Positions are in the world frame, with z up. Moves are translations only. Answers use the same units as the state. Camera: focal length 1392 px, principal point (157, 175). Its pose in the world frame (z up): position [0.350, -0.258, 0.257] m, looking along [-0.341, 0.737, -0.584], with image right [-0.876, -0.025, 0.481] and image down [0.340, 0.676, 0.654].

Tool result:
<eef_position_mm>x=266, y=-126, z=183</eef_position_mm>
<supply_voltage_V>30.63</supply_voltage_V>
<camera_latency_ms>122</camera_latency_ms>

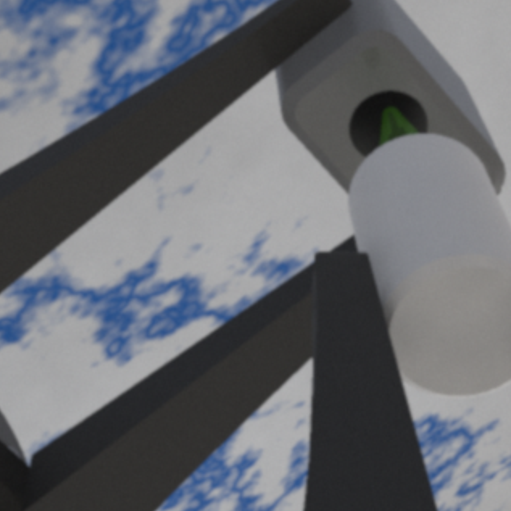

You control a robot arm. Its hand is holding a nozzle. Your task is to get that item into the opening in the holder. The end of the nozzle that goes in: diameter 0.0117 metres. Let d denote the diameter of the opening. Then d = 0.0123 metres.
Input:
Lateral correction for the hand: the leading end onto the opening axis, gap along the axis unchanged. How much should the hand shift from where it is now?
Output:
x=0, y=3, z=1
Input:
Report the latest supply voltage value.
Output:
30.63 V
